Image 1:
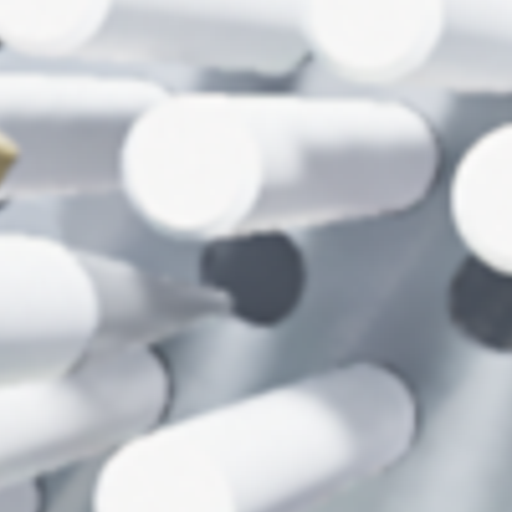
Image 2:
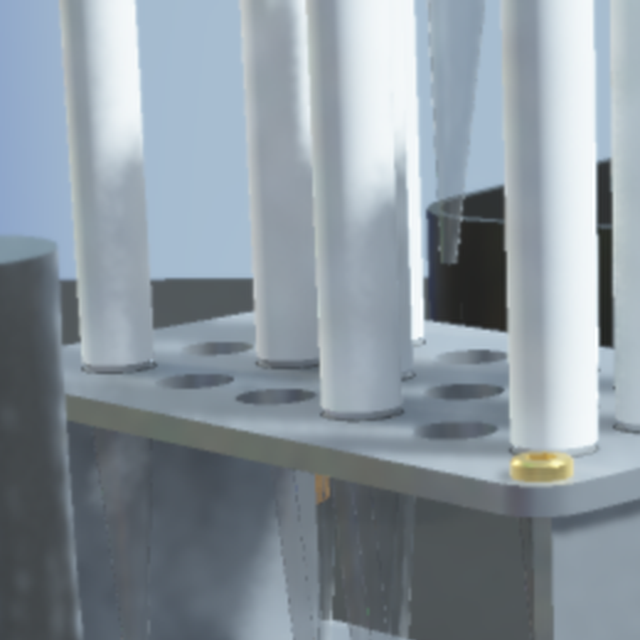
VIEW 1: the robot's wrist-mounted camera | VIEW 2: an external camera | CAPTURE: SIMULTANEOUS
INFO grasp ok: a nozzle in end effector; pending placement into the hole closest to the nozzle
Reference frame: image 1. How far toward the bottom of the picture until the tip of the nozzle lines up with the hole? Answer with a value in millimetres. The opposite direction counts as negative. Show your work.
Tip at (221, 303), hole at (252, 274)
Gap along the axis ≈ 16.5 mm
Pushed straight in, it lands at (275, 291)
Its miss has a component of 21.2 px toward the bottom of the picture
Scale that way ≈ 10.93 px/mm
Offset = 21.2 / 10.93 = 1.9 mm
So: -1.9
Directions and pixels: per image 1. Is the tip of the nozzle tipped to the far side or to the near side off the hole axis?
Far side
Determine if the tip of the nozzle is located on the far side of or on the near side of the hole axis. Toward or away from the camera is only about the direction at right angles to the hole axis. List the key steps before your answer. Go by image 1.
Image 1: tip at (221, 303), hole at (252, 274)
Image 2: tip at (448, 262), hole at (463, 391)
Let g be the gap along the axis, d the offset away from image 1's camera, and s the offset downward in image 1
s ≈ 1.9 mm
In image 1 it looks 3.1 mm out along the axis: 0.3 g + 0.96 d - 0.01 s = 3.1
In image 2 it looks 15.8 mm out along the axis: 0.98 g + 0.19 d - 0.05 s = 15.8
Solving: g = 16.6 mm, d = -1.9 mm
So: Near side
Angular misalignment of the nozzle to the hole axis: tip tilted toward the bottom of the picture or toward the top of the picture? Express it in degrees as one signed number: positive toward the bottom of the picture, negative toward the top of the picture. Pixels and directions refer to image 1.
3
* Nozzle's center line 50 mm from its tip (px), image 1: (18, 313)
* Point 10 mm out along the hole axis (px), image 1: (219, 281)
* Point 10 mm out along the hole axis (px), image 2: (461, 311)
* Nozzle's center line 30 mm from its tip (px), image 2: (456, 11)
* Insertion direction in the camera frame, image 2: [0.05, 0.95, 0.30]
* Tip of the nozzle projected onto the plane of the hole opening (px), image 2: (452, 395)
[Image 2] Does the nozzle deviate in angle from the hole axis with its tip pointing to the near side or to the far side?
Far side
